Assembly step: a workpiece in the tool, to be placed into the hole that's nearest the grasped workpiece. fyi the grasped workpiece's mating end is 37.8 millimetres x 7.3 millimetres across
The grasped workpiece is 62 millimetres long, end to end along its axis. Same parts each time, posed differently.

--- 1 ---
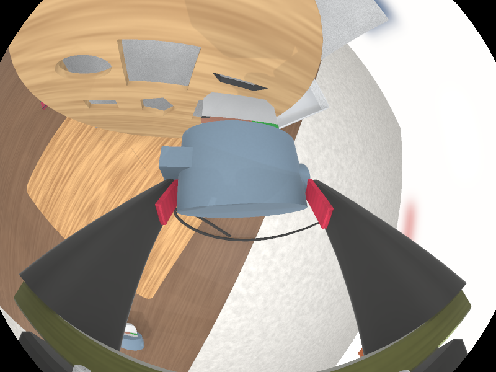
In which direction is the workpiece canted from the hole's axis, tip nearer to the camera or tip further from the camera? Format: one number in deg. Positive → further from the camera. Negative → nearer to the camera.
+16
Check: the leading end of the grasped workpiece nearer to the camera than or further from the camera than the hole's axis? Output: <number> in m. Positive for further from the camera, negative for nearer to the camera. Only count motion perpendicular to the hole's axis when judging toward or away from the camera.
-0.0067
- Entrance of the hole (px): (239, 83)
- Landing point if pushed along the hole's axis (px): (239, 76)

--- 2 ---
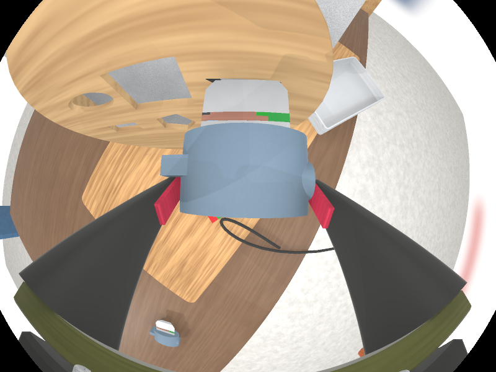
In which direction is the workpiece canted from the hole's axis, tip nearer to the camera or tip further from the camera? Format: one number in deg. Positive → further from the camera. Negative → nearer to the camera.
0
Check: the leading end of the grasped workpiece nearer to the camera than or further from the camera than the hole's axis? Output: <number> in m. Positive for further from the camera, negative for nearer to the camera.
-0.0034
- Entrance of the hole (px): (243, 83)
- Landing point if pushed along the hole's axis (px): (246, 79)

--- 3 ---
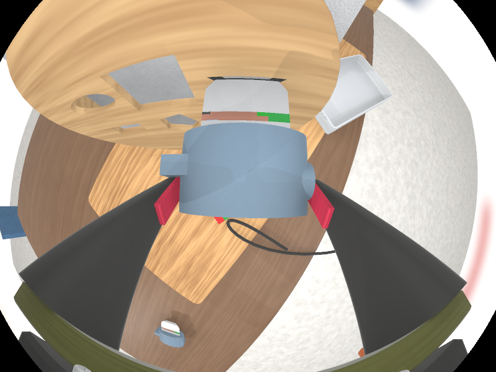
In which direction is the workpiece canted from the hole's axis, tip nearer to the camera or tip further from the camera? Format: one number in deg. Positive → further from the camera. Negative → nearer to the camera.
0
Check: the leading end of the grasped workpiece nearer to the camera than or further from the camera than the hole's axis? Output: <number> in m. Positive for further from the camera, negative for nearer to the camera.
0.0000
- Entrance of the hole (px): (246, 81)
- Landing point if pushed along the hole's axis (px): (246, 81)

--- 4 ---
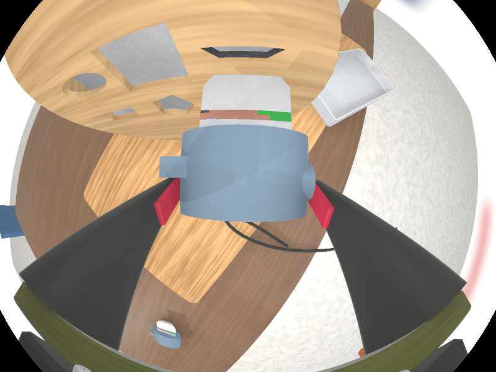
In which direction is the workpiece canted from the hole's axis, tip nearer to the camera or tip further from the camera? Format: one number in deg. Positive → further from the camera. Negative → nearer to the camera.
-5
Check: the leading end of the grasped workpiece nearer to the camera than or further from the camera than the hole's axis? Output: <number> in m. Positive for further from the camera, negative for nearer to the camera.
+0.0075
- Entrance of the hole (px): (242, 51)
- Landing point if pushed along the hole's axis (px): (247, 62)

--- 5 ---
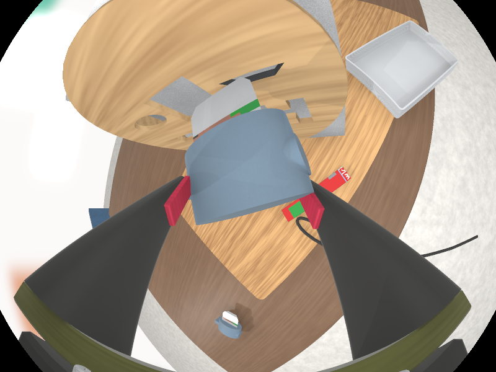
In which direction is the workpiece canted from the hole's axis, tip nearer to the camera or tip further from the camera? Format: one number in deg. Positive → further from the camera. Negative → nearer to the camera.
+11
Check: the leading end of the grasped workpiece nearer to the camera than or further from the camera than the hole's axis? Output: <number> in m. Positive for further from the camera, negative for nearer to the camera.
+0.0059
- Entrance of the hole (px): (252, 76)
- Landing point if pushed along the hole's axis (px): (221, 81)

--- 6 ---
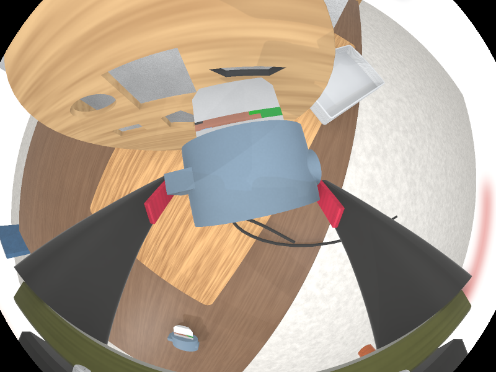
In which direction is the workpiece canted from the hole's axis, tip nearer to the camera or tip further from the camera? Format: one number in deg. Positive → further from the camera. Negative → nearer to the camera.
0
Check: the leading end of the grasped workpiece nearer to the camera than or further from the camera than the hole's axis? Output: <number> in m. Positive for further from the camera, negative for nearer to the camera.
+0.0005
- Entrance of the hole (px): (247, 71)
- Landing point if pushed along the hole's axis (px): (230, 72)

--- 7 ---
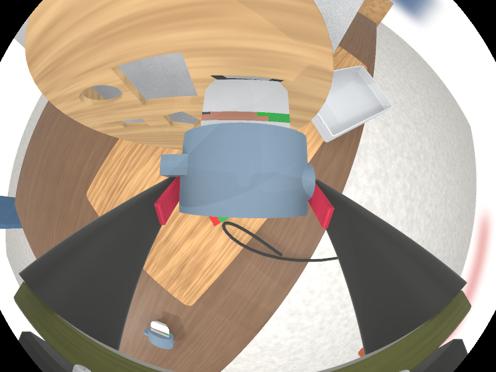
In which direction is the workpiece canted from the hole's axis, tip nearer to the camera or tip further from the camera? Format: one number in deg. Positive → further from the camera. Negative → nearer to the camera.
-3
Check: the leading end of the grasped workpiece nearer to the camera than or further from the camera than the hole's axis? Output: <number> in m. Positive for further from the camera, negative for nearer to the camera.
-0.0049
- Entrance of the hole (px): (246, 81)
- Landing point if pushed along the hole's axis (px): (247, 75)

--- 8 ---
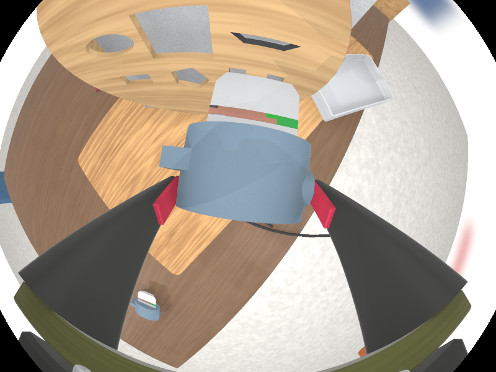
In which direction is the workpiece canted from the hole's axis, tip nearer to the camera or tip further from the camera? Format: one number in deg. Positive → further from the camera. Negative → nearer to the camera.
0
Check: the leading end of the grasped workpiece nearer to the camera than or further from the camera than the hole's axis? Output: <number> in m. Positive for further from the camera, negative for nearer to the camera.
0.0000
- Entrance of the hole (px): (265, 42)
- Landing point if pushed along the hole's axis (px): (265, 42)
